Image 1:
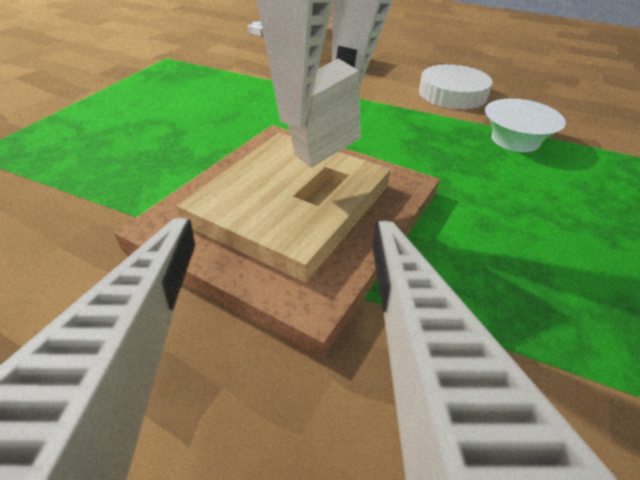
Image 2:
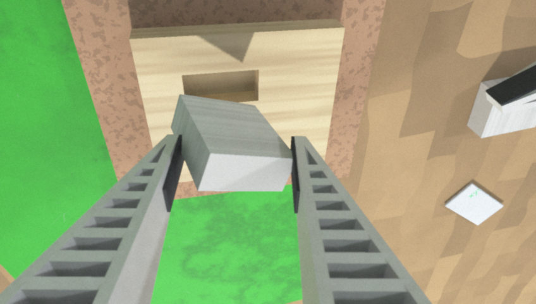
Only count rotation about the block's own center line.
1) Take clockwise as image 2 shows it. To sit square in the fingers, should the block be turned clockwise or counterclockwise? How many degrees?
Counterclockwise, 21°
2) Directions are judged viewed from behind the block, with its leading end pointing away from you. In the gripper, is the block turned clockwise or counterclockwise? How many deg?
Clockwise, 21°
